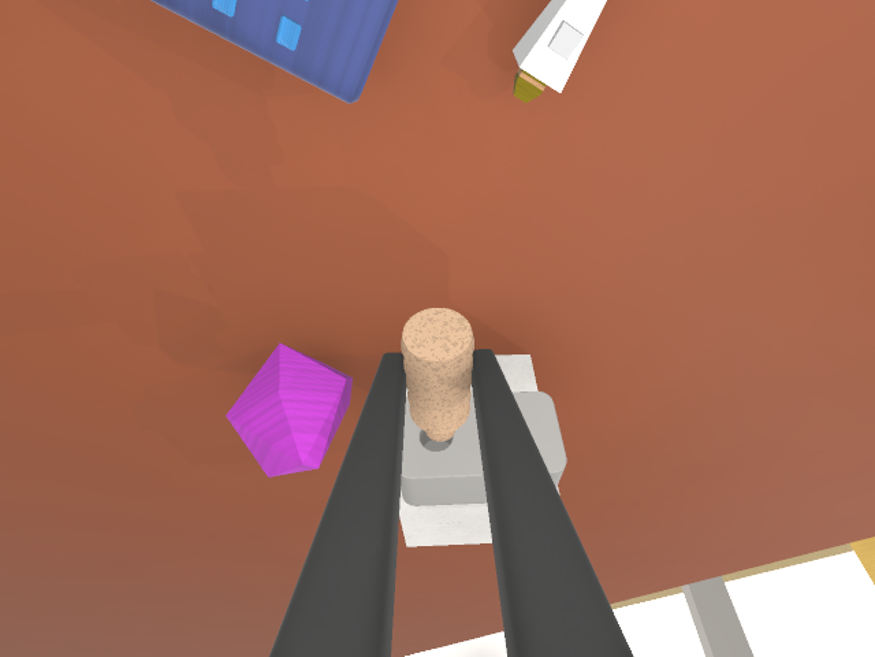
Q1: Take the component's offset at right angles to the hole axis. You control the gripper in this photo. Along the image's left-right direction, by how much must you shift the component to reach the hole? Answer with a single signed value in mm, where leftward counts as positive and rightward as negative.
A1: +1.5 mm
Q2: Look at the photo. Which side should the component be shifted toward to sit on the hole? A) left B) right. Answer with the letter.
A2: A
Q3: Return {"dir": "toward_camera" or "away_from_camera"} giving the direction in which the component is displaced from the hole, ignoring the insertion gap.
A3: {"dir": "toward_camera"}
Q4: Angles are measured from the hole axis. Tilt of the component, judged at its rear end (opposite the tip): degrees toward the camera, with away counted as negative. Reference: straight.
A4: 2°
